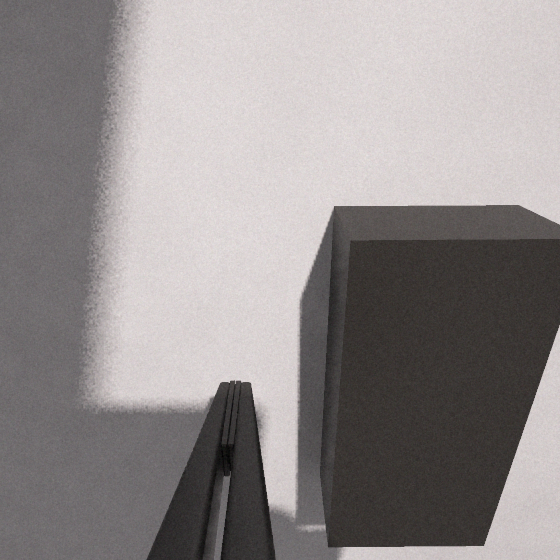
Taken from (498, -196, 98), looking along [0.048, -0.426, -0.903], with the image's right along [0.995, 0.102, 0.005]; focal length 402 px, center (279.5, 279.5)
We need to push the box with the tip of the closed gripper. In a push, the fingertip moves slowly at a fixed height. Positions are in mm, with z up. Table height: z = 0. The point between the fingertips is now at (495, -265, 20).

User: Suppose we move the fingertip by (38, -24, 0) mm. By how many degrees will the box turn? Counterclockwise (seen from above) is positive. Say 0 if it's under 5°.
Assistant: 18

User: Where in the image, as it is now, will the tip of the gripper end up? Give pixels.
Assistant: (369, 473)

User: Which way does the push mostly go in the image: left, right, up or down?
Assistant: right
